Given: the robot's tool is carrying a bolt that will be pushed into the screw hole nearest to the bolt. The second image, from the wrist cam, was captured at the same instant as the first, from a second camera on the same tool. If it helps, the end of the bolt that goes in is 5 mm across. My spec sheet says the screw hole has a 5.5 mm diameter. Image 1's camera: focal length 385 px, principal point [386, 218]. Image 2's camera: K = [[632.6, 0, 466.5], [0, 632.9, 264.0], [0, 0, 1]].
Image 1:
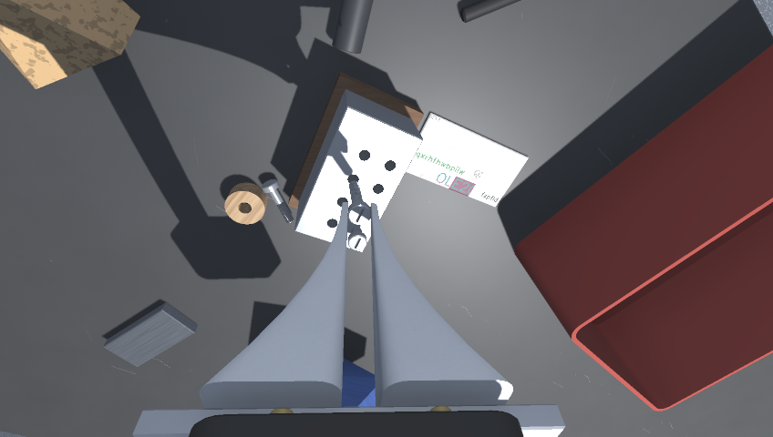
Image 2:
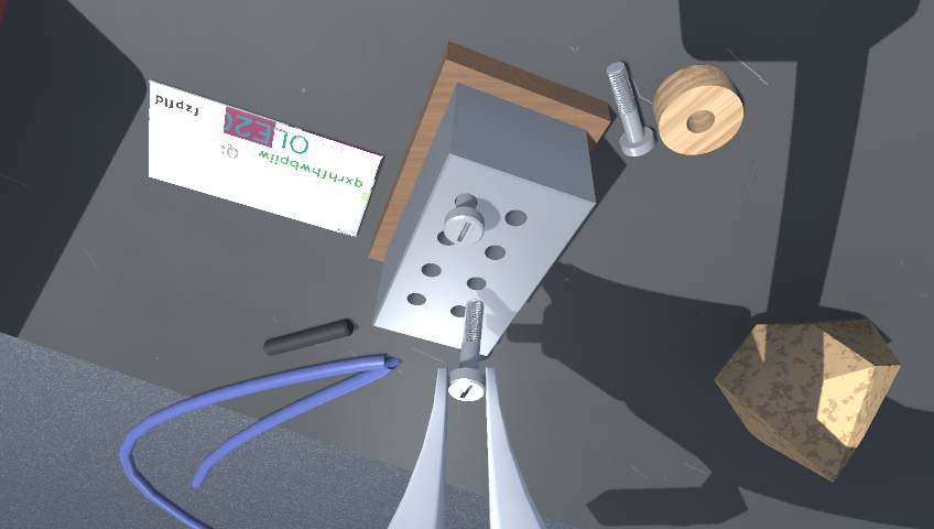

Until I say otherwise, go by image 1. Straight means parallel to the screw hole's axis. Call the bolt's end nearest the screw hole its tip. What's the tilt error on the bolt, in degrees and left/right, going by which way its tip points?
2° left
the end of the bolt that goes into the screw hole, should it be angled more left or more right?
right
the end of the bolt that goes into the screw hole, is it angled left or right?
left
